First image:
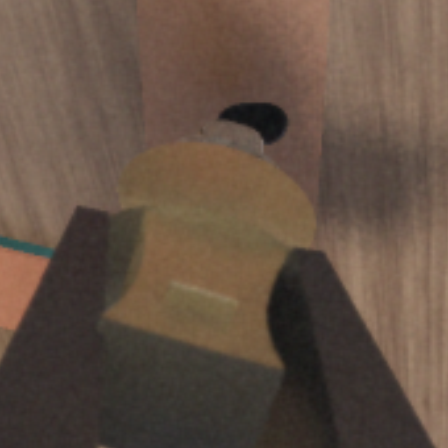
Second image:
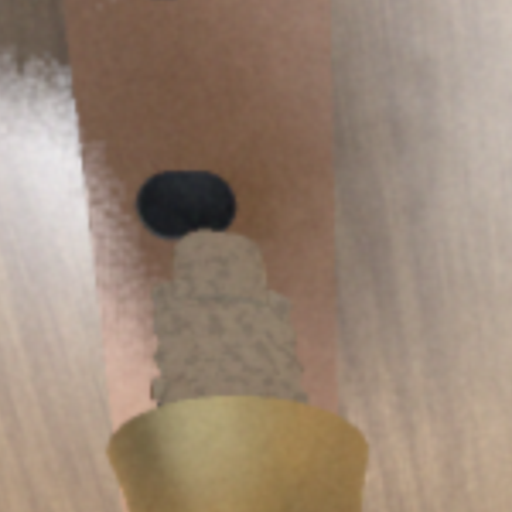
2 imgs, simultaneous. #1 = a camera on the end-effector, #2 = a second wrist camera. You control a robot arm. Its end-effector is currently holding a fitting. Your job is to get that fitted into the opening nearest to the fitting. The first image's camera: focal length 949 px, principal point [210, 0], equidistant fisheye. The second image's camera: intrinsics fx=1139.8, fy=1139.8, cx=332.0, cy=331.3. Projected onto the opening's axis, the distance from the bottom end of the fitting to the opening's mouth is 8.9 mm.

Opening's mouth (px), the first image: [252, 125]
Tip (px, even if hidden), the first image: [231, 144]
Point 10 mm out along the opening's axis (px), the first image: [256, 162]
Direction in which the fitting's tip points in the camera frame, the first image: [0.08, -0.14, 0.99]
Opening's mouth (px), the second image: [186, 206]
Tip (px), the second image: [216, 255]
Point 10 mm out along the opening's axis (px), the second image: [179, 236]
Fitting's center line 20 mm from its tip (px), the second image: [233, 387]
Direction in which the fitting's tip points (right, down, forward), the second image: [-0.15, -0.71, 0.68]
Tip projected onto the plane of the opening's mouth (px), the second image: [220, 227]
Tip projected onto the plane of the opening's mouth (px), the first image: [228, 111]
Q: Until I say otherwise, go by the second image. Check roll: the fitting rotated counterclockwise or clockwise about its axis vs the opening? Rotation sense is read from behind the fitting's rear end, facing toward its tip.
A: Clockwise
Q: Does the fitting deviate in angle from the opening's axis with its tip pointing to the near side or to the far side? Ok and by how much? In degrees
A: 18.1° to the near side
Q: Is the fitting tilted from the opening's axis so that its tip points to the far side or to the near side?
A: Near side
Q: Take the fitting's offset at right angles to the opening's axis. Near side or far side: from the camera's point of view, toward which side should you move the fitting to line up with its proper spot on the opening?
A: Near side
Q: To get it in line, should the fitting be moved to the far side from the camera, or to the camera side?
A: To the camera side, 1.9 mm.
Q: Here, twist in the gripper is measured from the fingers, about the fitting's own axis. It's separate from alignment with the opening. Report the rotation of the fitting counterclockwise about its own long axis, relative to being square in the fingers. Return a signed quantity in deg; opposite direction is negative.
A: -1.8
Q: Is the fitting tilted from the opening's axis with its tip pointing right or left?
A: Left
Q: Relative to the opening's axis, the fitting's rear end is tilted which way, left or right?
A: Right
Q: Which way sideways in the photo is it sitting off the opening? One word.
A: right
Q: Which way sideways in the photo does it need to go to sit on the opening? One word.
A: left
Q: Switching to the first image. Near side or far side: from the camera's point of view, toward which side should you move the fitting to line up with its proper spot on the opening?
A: Far side
